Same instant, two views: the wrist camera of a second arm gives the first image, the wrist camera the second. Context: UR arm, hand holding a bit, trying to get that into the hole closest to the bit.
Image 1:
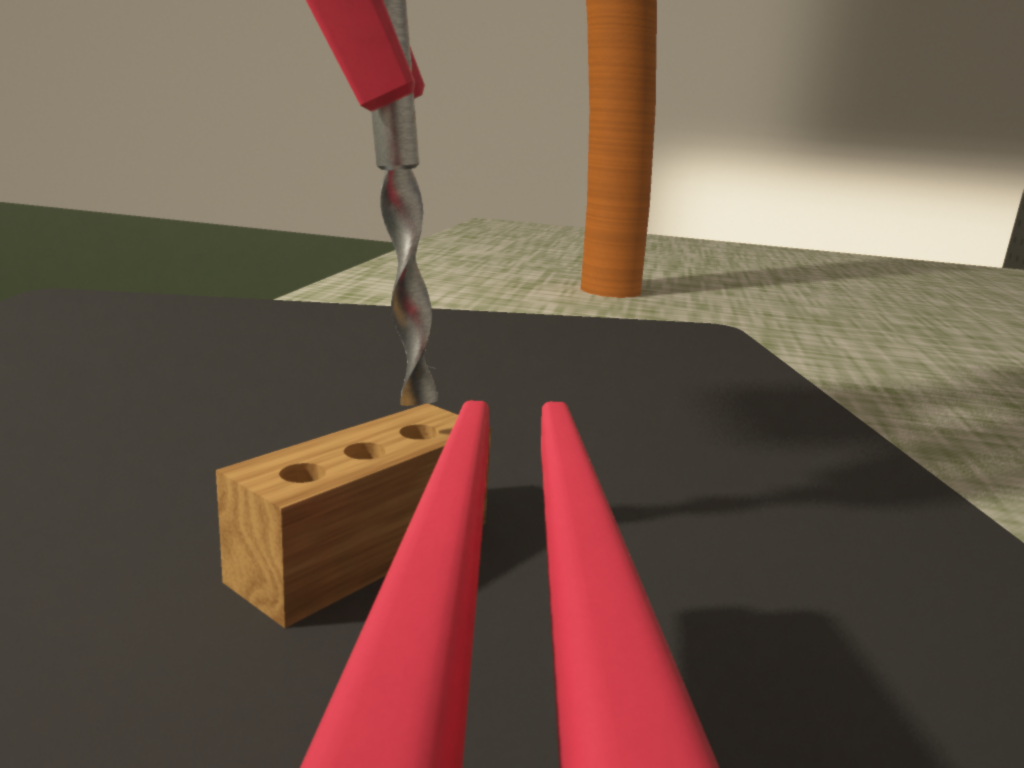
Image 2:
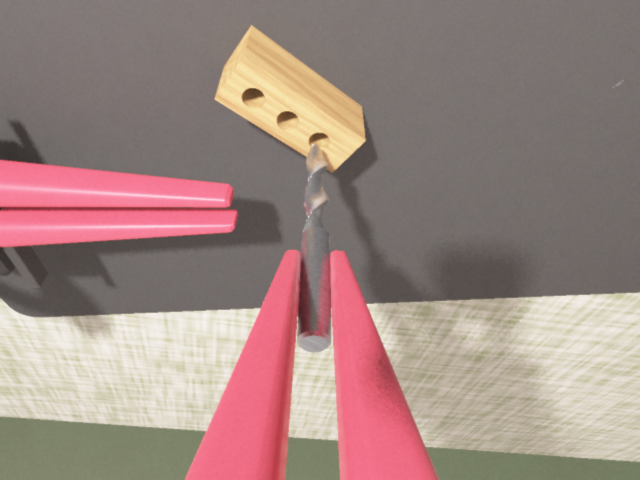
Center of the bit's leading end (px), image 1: (419, 401)
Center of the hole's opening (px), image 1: (419, 431)
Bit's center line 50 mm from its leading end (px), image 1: (400, 192)
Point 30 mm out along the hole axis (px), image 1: (422, 315)
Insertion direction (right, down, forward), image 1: [-0.07, 0.94, 0.32]
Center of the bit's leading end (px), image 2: (317, 153)
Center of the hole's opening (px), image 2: (319, 141)
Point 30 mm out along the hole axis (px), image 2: (318, 186)
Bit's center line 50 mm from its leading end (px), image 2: (316, 226)
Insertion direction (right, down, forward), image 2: [0.01, -0.74, 0.67]
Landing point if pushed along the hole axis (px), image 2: (317, 141)
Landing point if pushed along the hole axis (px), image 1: (418, 433)
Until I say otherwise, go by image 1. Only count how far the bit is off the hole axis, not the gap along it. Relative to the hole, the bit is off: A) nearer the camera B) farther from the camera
A
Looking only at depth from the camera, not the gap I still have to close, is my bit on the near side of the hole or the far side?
It's on the near side.
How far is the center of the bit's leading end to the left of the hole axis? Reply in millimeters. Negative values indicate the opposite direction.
0.1
